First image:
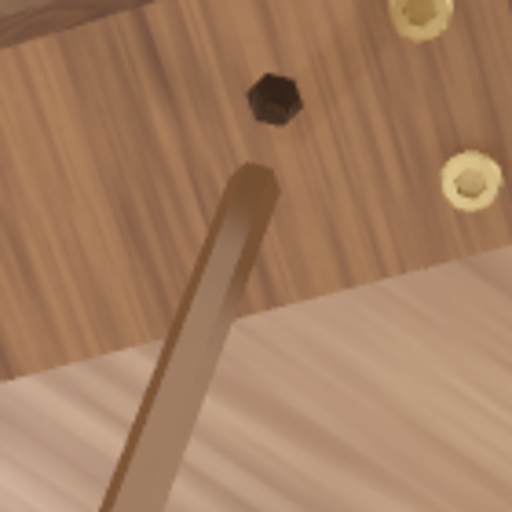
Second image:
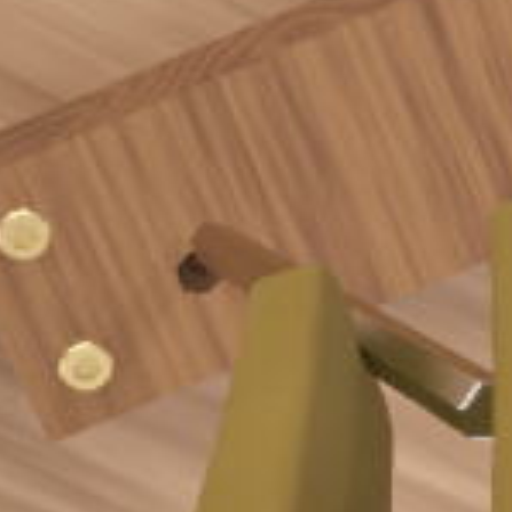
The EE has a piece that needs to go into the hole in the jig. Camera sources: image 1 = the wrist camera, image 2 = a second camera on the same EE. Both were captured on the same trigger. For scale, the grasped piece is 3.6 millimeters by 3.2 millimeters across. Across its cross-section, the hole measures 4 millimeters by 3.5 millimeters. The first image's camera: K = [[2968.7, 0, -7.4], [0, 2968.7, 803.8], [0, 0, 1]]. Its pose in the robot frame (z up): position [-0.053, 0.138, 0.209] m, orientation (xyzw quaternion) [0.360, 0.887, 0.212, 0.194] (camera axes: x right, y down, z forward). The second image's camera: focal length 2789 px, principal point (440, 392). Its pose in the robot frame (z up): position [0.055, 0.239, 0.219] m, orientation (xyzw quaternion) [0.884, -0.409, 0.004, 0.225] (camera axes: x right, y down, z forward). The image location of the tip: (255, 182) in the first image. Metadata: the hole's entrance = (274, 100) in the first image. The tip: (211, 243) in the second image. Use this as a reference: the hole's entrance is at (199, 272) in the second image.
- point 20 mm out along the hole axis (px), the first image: (239, 200)
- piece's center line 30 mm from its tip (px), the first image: (154, 448)
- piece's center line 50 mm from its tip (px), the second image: (365, 335)
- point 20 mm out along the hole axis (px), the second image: (230, 368)
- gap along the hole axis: 0.5 cm
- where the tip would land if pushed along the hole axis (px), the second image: (204, 223)
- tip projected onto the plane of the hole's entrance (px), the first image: (263, 159)

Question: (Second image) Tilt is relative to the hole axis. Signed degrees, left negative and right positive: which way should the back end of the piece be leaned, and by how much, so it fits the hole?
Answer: -8.1°

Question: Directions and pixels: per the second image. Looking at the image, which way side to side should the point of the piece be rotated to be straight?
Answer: Right

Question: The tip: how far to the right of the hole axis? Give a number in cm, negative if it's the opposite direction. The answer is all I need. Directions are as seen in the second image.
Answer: 0.2

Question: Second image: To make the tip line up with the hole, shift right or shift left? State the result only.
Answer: left

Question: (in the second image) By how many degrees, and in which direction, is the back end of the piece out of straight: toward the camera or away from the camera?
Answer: 11.7°, toward the camera

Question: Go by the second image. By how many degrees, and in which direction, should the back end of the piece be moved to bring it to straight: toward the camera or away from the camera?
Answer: 11.7°, away from the camera

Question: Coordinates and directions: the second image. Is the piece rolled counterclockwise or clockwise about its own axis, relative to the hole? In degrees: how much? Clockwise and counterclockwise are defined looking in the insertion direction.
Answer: clockwise, 1.1°

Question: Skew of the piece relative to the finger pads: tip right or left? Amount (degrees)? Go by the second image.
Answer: left, 20.4°

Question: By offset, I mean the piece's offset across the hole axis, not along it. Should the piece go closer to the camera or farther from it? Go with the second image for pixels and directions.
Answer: Farther

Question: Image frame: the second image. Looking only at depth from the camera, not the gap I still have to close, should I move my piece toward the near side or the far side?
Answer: Toward the far side.

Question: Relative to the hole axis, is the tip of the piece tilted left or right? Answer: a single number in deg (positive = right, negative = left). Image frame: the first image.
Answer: 1.0

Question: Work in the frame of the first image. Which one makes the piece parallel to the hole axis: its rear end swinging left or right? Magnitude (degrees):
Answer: right, 1.0°
